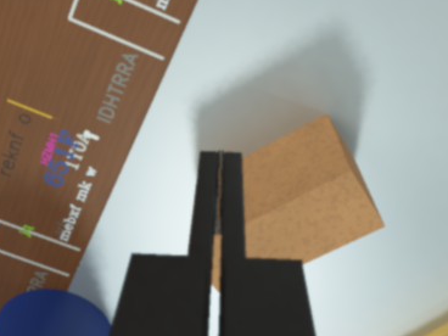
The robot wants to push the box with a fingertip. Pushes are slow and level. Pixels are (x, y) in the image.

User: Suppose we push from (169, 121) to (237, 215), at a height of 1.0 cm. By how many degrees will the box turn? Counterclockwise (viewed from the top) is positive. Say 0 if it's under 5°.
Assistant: 45
